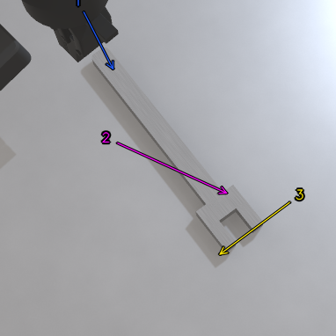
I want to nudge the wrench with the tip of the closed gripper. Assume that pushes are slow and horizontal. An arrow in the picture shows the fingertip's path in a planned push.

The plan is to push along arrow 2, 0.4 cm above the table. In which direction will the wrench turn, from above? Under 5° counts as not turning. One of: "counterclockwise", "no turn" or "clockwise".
counterclockwise
